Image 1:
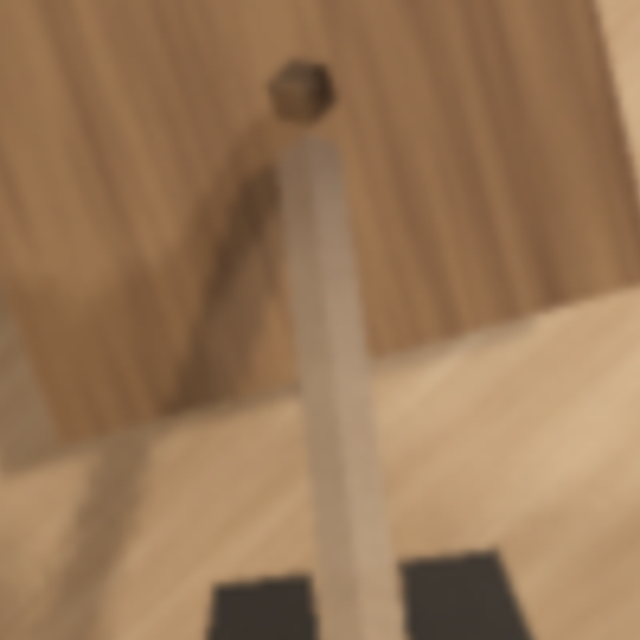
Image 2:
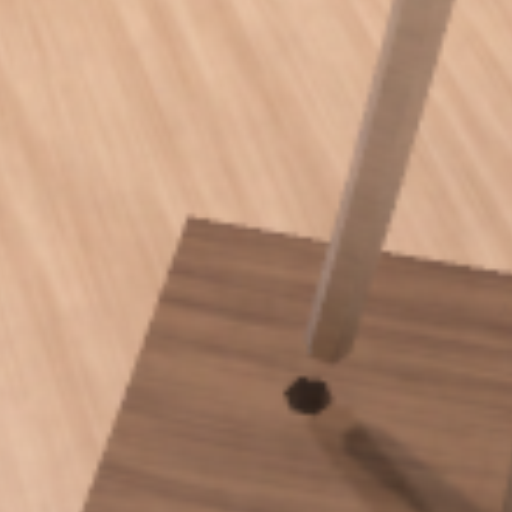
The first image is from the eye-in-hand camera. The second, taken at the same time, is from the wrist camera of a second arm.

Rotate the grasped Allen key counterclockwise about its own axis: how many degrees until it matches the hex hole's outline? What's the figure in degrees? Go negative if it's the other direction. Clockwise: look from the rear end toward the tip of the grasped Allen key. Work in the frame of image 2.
10

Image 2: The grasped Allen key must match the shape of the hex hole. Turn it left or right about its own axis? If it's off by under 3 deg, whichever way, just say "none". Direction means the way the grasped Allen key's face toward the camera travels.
right

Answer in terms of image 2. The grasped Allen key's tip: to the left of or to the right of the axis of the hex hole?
right

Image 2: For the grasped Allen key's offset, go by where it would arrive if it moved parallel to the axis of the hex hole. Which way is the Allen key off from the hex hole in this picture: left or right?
right

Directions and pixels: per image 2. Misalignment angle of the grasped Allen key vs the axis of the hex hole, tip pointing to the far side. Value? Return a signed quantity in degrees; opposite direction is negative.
1

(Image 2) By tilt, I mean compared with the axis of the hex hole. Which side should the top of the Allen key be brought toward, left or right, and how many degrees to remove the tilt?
Left, 7°

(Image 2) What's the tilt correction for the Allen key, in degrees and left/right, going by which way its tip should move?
7° right
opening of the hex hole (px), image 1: (302, 92)
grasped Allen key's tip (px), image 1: (309, 163)
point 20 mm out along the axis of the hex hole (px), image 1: (311, 239)
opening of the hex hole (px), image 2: (308, 396)
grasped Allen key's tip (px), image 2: (326, 346)
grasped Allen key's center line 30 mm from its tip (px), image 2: (398, 91)
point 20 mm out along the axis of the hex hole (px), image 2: (319, 239)
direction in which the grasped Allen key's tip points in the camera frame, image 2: [-0.06, 0.74, 0.67]
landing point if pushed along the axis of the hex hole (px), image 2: (322, 399)
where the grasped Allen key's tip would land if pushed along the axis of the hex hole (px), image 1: (306, 112)
